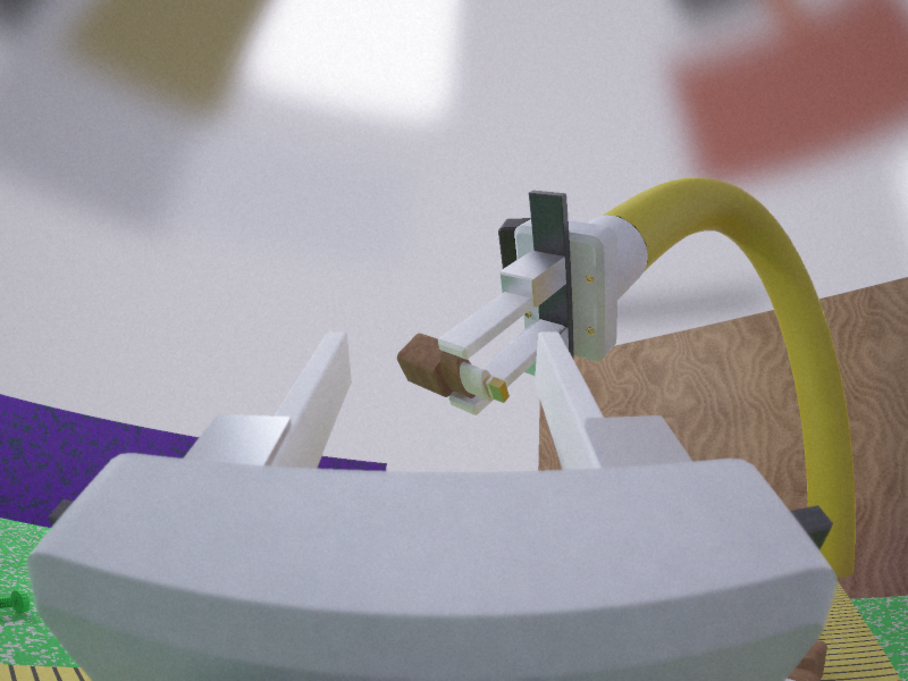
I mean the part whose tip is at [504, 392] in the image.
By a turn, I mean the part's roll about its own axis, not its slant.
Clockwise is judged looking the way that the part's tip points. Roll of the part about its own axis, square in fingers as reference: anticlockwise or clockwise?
clockwise

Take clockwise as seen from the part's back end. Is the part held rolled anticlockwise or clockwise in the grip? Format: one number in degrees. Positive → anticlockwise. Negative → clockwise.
-13

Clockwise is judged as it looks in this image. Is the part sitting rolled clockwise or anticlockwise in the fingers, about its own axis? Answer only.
anticlockwise
